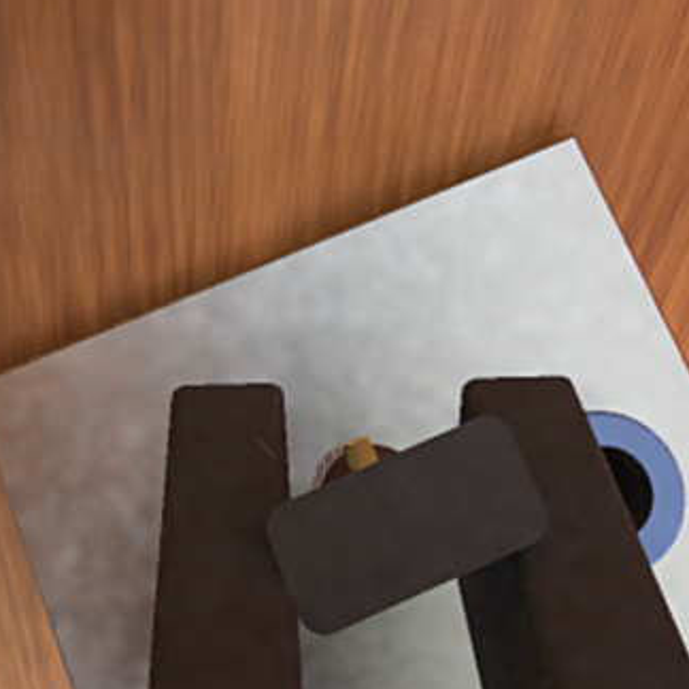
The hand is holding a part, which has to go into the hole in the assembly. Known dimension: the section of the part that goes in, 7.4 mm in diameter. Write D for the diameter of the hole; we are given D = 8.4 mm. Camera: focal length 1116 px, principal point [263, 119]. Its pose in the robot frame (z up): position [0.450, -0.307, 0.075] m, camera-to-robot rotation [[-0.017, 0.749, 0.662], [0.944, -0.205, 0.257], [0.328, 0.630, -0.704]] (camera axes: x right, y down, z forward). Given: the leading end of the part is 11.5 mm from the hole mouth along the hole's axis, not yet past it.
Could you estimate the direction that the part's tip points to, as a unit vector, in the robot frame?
[0.84, 0.19, -0.51]

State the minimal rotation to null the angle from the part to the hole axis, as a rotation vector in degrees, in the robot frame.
[0, 2, 0]

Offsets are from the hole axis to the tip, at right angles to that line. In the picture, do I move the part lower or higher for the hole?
Move it lower in the picture.

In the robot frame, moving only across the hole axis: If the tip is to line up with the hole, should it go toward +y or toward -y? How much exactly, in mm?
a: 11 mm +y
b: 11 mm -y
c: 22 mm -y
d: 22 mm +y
d

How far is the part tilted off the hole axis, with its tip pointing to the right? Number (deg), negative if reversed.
1

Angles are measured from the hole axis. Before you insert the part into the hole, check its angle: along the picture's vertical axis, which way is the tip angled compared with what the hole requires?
Down

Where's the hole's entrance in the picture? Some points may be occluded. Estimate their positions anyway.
[607, 493]

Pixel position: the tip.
[357, 489]

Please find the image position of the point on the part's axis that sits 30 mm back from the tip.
[401, 518]

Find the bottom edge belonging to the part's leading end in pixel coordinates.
[358, 537]

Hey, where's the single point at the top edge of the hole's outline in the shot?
[603, 445]

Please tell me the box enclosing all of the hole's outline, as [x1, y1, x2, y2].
[560, 445, 653, 542]

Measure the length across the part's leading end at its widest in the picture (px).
97 px

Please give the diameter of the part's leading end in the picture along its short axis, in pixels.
91 px

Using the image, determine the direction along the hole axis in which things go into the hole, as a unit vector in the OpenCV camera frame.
[-0.01, 0.24, 0.97]

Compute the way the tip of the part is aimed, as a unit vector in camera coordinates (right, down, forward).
[0.00, 0.27, 0.96]

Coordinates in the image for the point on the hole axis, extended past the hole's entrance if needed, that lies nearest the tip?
[651, 506]
